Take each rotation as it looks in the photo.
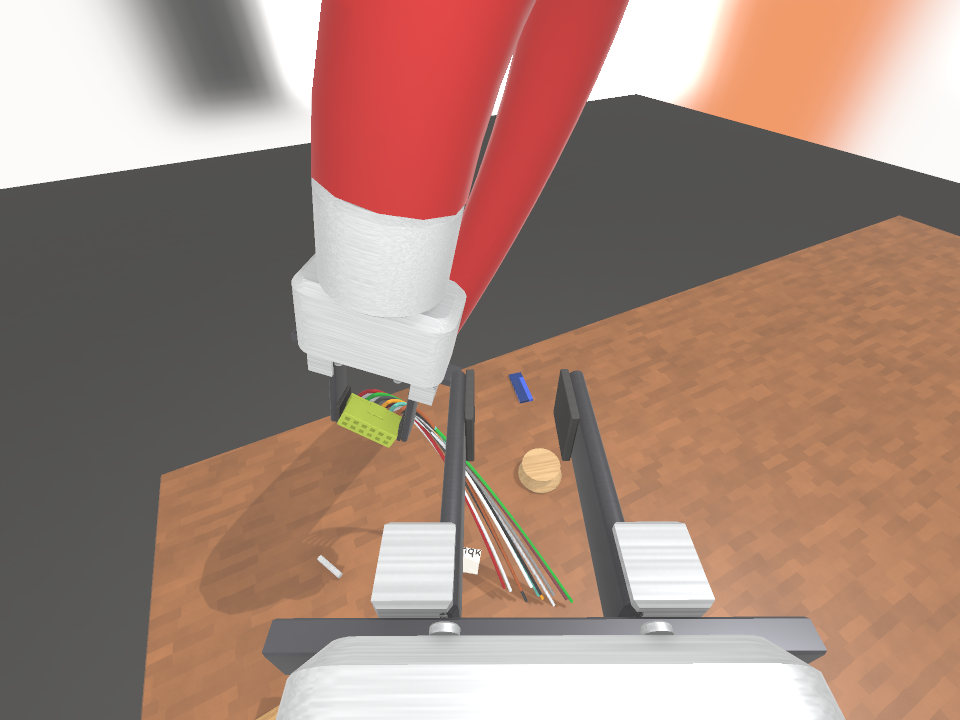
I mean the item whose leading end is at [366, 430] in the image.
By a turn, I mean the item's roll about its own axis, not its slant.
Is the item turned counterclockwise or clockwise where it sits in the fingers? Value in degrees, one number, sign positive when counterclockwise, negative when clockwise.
-17
